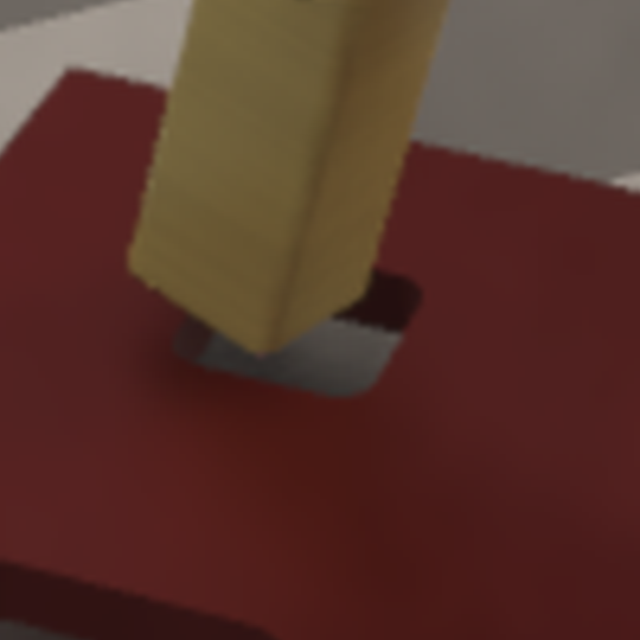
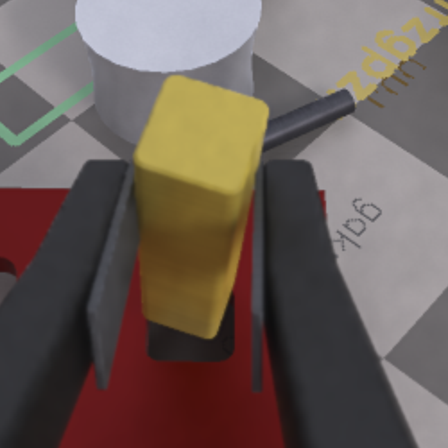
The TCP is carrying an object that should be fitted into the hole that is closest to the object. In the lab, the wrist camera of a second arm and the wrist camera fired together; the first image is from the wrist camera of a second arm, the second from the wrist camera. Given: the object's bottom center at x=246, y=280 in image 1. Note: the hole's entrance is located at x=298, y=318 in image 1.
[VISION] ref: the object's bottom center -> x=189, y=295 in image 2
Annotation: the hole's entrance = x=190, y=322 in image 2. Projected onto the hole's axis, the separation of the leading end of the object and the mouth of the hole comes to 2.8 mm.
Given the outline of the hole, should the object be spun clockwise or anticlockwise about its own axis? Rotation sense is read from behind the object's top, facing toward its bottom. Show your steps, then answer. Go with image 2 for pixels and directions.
Across its bottom, its midline runs from x=154, y=284 to x=223, y=306
Matched to the hole, that would run from x=152, y=293 to x=225, y=296
So it's rolled about 17° clockwise
Answer: anticlockwise
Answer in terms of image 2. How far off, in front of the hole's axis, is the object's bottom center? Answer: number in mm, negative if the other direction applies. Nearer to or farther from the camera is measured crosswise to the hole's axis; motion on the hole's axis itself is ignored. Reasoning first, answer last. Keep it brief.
Image 2: bottom at x=189, y=295, hole at x=190, y=322
Image 1: bottom at x=246, y=280, hole at x=298, y=318
Let g be the gap along the axis, d the offset away from image 2's camera, and s the offset to the right in image 2
s ≈ 0.2 mm
In image 2 it looks 5.4 mm out along the axis: 0.49 g + 0.87 d = 5.4
In image 1 it looks 3.1 mm out along the axis: 0.8 g + 0.16 d + 0.58 s = 3.1
Solving: g = 2.8 mm, d = 4.6 mm
Answer: -4.6
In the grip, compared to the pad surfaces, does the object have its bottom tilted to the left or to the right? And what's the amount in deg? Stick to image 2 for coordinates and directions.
6° left
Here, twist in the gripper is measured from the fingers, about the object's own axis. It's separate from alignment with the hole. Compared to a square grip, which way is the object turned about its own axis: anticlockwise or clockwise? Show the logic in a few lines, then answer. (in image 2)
Across its bottom, its midline runs from x=154, y=284 to x=223, y=306
Square in the fingers, that would run from x=152, y=293 to x=225, y=296
So it's rolled about 17° clockwise
Answer: clockwise
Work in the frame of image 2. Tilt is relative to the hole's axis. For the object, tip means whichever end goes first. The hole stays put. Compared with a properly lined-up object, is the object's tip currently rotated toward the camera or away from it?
The tip is rotated 12° away from the camera.
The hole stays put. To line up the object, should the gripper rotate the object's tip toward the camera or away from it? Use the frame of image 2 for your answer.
Rotate the tip 12° toward the camera.
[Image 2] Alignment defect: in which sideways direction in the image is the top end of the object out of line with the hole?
Right
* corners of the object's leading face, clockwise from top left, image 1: x=126, y=268, x=232, y=207, x=364, y=292, x=260, y=358
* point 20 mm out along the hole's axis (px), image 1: x=300, y=118
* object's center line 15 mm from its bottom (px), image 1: x=285, y=135
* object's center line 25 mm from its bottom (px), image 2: x=192, y=248
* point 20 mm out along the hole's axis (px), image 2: x=185, y=268
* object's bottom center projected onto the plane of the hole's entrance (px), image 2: x=189, y=302
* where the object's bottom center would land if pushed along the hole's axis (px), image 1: x=246, y=308
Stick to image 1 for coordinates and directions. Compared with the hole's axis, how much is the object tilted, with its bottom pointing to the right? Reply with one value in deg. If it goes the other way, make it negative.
-12
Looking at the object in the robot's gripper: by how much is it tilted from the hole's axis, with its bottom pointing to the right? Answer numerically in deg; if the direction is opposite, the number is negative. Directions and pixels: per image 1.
-12
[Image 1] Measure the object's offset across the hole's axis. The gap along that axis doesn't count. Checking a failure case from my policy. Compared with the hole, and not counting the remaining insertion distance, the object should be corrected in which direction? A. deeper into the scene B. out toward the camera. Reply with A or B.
B
